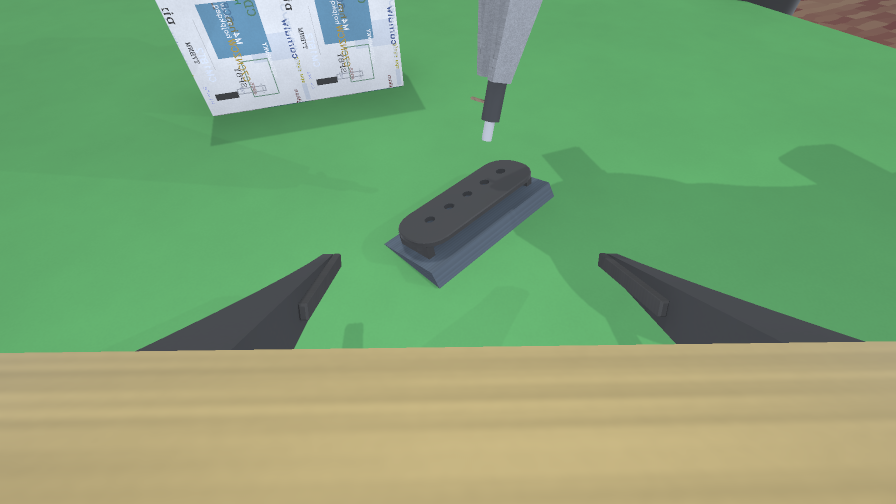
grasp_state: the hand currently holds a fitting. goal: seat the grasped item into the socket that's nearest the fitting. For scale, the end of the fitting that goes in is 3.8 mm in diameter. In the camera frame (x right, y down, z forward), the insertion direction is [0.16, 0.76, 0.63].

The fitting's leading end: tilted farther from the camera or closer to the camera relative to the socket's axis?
Closer
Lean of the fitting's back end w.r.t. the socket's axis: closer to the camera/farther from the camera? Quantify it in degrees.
Farther, 9 deg
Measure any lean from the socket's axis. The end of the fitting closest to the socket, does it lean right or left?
It leans left.
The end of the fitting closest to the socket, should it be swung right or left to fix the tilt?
It should be swung right.
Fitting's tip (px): [486, 140]
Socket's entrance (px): [484, 182]
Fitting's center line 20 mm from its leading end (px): [496, 85]
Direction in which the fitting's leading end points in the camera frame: [-0.14, 0.85, 0.51]
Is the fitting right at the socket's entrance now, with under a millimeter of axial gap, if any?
No
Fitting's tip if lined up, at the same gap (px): [479, 141]
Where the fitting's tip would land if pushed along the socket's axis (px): [490, 180]
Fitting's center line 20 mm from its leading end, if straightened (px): [480, 87]
